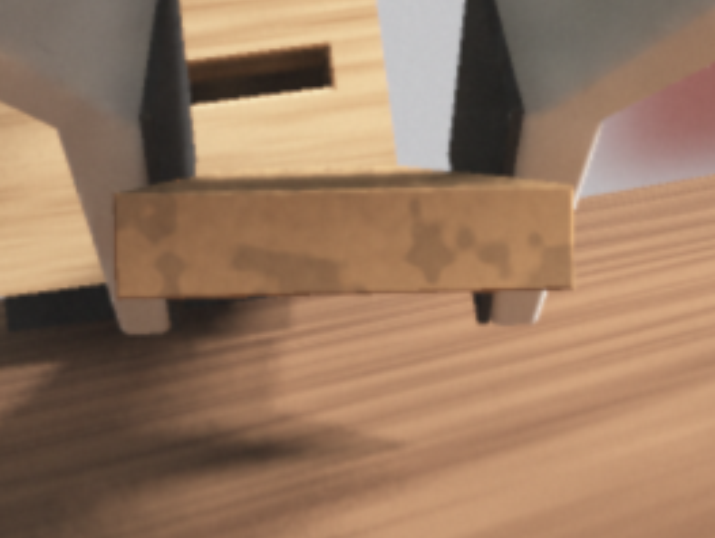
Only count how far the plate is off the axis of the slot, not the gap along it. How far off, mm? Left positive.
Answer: -11 mm

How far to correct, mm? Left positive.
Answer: 11 mm

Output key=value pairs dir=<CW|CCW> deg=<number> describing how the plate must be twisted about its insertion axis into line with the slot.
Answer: dir=CCW deg=6.3

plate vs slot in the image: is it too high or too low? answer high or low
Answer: low

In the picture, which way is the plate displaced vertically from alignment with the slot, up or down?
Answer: Down
